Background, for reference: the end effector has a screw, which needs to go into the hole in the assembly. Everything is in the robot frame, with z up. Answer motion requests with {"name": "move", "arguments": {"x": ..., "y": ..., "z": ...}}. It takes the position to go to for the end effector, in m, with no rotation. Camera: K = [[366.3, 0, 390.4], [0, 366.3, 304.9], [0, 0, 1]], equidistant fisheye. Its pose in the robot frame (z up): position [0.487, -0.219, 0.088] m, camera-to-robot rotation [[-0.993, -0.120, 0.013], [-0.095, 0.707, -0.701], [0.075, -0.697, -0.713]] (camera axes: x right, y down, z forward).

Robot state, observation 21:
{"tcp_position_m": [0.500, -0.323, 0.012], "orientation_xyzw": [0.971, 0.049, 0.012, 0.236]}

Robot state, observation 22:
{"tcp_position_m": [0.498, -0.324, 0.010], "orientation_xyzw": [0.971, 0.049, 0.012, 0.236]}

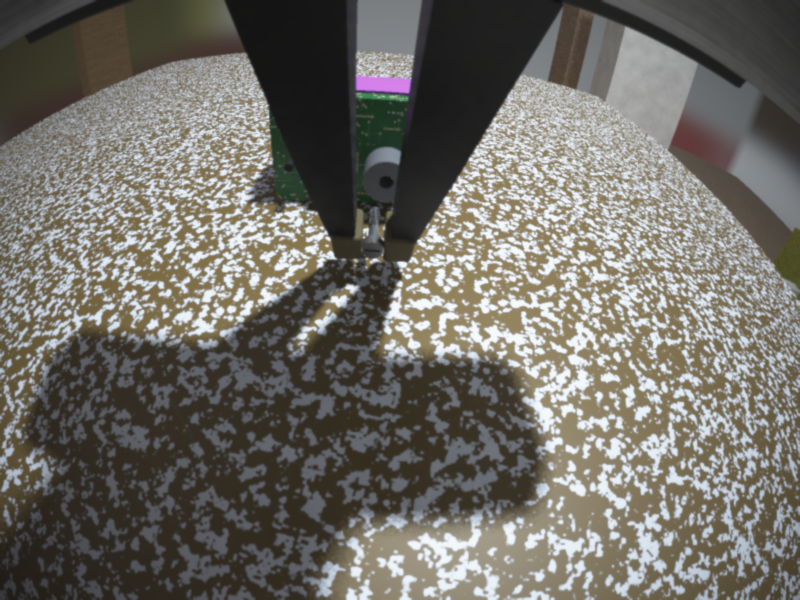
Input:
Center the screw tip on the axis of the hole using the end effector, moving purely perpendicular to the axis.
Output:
{"name": "move", "arguments": {"x": 0.494, "y": -0.324, "z": 0.016}}
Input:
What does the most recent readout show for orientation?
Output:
[0.971, 0.049, 0.012, 0.236]
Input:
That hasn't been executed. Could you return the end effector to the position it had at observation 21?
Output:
{"name": "move", "arguments": {"x": 0.500, "y": -0.323, "z": 0.012}}
